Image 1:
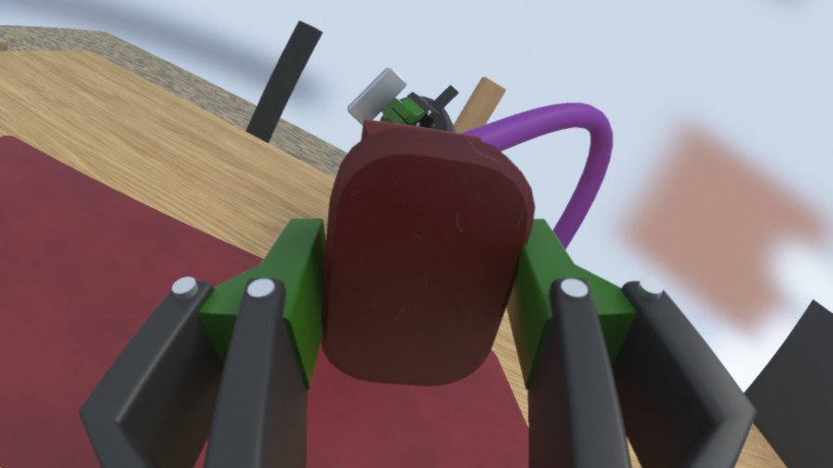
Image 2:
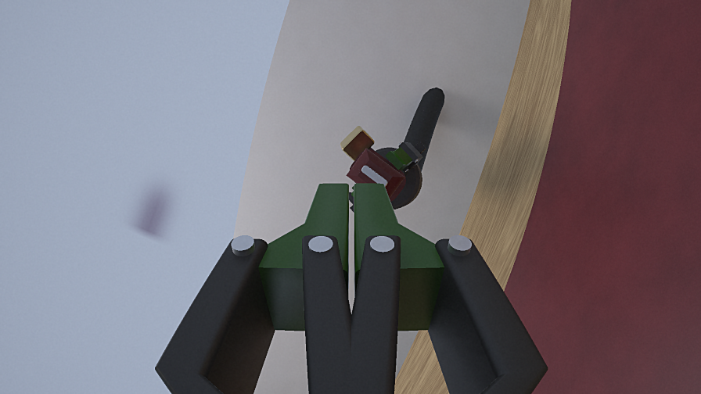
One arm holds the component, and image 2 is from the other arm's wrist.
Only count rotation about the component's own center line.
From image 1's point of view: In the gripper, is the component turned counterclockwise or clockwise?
Clockwise
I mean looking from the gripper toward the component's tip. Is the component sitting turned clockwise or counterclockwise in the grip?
Clockwise
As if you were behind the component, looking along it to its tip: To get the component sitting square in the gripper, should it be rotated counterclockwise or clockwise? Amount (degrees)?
Counterclockwise, 10°
